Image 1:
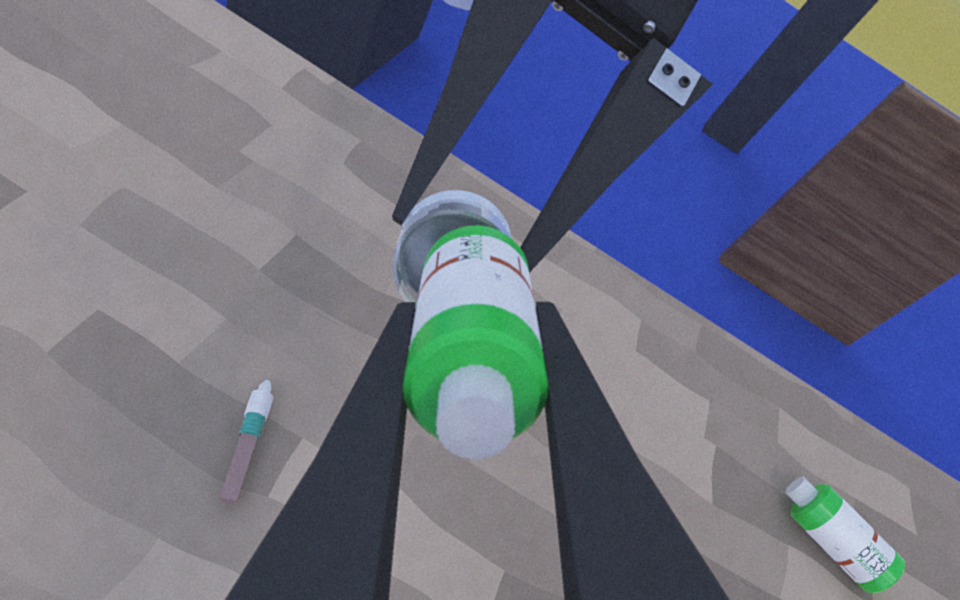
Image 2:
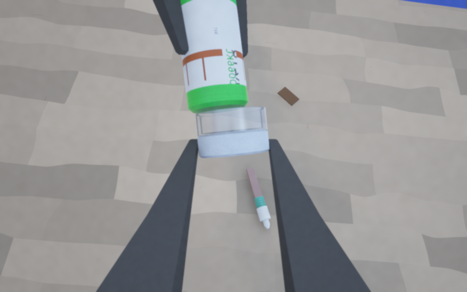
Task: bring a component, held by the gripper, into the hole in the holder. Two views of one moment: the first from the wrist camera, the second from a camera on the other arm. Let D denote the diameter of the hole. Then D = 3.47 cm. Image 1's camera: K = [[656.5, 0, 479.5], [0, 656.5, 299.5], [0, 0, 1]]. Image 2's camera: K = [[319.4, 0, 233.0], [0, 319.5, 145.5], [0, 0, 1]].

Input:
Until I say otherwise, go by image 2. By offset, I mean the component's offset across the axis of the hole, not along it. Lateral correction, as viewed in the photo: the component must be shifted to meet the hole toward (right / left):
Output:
Right
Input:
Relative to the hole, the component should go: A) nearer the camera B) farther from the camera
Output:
B
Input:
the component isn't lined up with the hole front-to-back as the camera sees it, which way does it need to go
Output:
back, away from the camera
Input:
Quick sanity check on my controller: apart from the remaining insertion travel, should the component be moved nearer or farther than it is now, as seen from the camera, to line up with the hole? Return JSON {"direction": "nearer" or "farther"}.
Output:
{"direction": "farther"}
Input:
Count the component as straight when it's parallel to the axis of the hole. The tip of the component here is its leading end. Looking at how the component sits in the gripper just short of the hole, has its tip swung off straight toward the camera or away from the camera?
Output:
Its tip has swung 2° toward the camera.
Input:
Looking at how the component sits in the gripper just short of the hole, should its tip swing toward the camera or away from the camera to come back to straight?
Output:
Its tip should swing 2° away from the camera.
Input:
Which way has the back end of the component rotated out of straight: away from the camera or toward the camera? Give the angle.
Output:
Away from the camera, 2°
